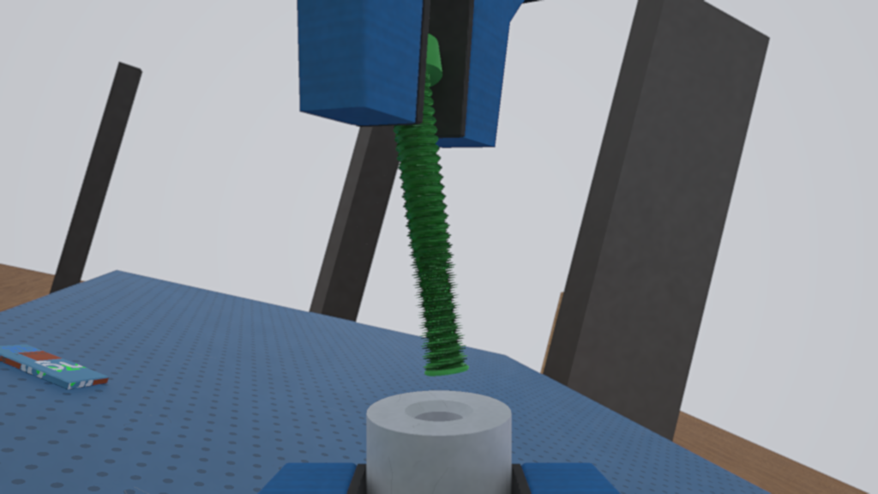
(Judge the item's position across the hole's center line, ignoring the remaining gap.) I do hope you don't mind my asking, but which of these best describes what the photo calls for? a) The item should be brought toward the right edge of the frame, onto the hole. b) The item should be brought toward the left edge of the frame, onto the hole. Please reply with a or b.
b
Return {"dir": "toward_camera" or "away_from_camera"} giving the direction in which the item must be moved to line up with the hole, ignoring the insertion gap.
{"dir": "away_from_camera"}
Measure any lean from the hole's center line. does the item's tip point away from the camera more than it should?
no
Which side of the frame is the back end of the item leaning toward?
Left
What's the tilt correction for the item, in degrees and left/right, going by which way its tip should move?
8° left
